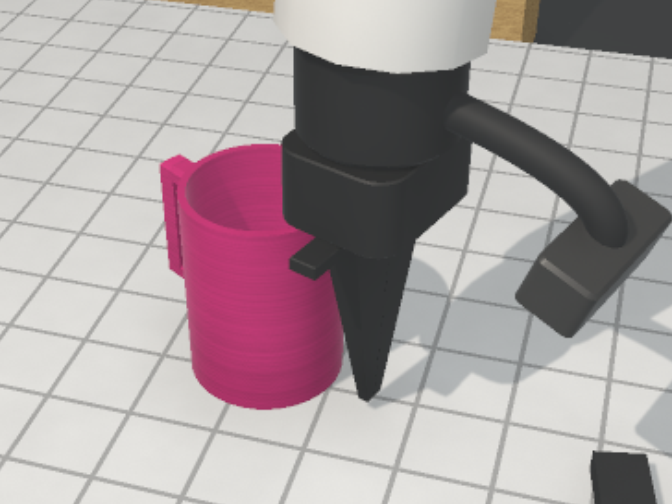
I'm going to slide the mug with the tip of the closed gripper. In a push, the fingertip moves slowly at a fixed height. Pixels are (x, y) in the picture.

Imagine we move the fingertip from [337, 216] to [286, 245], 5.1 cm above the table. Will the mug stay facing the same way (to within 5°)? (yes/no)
yes
